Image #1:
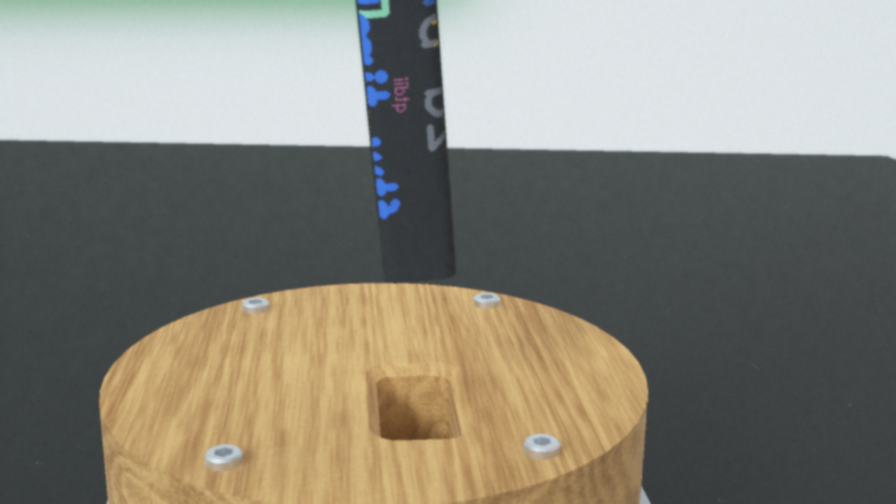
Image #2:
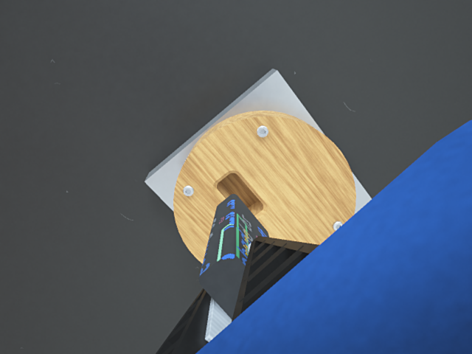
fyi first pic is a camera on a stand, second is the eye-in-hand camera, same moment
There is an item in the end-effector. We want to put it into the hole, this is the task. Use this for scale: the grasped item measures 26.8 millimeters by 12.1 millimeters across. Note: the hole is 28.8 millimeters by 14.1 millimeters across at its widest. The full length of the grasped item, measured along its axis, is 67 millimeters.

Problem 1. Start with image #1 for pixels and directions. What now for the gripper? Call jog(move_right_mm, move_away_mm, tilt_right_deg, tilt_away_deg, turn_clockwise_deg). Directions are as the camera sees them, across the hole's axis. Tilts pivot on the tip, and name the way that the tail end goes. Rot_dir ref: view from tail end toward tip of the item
jog(0.4, 0.0, 5, 8, 0)

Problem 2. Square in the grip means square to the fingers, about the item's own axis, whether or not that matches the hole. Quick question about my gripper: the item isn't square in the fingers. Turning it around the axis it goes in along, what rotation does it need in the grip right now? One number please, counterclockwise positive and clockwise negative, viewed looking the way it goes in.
5°

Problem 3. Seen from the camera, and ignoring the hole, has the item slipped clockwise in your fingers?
Yes

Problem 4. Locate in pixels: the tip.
(415, 247)

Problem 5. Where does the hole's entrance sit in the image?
(417, 398)

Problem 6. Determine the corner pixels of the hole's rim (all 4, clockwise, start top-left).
(375, 367), (448, 365), (464, 433), (381, 435)

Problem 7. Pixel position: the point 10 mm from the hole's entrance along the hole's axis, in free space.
(417, 347)

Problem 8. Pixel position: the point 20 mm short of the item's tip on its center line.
(405, 138)

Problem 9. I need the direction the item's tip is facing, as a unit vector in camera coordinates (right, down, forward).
[0.07, 0.90, 0.42]

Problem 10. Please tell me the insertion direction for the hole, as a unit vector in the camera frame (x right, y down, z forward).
[-0.01, 0.95, 0.30]

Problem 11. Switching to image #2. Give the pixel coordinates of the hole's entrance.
(240, 198)

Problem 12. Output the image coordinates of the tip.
(242, 221)

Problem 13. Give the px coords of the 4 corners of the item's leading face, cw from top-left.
(214, 207), (234, 191), (270, 234), (250, 250)

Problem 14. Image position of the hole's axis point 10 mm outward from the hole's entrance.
(240, 205)

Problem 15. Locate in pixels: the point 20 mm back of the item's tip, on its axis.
(243, 236)

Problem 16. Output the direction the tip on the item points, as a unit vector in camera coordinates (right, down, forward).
[0.00, -0.17, 0.99]

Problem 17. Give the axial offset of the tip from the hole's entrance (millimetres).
28.7

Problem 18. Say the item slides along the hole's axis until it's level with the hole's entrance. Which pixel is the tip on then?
(241, 197)

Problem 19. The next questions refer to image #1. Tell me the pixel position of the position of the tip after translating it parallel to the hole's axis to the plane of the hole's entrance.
(414, 398)
